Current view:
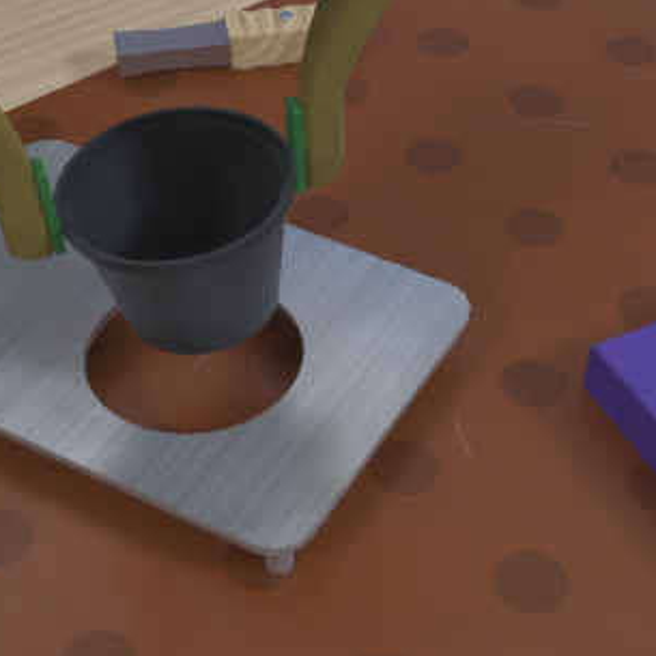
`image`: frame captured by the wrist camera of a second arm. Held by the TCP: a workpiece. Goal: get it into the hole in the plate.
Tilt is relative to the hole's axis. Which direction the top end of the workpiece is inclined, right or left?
It is inclined to the left.
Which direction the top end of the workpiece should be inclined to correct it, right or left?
It should be inclined to the right.
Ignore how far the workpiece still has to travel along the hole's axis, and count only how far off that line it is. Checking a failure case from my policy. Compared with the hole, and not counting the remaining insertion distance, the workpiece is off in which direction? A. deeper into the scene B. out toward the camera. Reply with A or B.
A
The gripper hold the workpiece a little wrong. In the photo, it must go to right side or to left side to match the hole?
Left side
